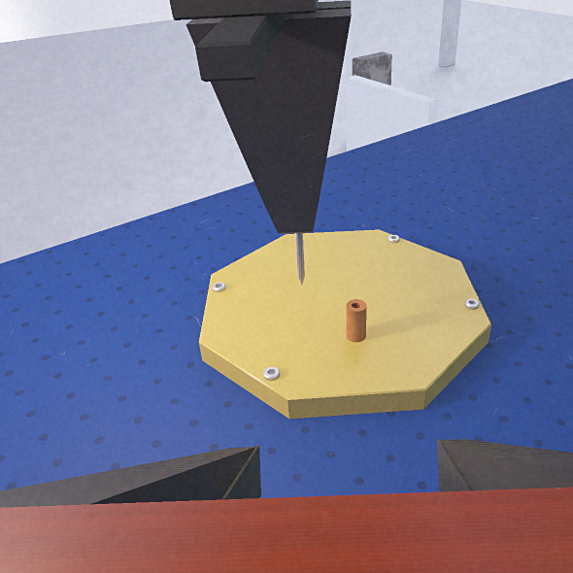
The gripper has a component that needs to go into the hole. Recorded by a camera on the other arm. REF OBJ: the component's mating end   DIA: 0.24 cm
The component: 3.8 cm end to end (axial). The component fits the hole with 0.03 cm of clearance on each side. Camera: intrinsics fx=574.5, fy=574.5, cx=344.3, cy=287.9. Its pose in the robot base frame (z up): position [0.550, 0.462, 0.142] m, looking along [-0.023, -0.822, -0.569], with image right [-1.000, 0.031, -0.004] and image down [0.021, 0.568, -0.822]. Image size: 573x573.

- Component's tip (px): [301, 285]
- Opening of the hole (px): [356, 305]
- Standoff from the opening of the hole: 7.5 mm
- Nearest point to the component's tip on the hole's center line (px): [356, 287]
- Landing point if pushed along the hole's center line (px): [302, 302]
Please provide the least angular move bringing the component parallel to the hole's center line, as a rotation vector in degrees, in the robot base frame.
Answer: [-2, 0, 0]
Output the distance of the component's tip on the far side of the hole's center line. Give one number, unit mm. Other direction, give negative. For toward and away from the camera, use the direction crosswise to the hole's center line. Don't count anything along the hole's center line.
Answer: 2.3
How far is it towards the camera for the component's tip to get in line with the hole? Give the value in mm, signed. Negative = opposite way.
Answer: 2.3
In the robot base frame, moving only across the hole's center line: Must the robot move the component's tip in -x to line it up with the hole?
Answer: Yes
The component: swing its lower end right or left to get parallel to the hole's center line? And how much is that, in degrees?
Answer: 0°
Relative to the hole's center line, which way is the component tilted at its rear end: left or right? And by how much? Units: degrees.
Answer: 0°
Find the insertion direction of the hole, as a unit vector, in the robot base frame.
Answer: [0.00, 0.00, -1.00]
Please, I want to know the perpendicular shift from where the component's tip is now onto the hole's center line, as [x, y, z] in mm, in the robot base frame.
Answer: [-18.7, 2.2, 0.0]
